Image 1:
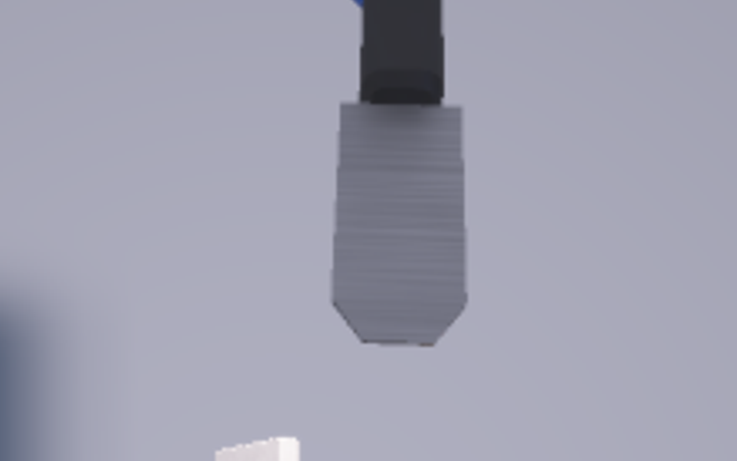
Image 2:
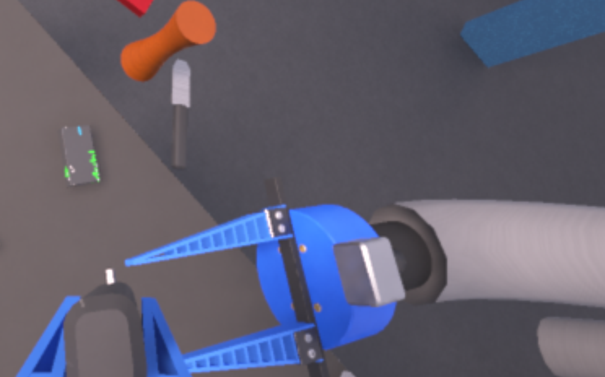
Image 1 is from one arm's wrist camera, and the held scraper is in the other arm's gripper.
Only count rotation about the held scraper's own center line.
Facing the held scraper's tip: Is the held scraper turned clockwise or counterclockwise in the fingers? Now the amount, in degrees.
9 deg clockwise
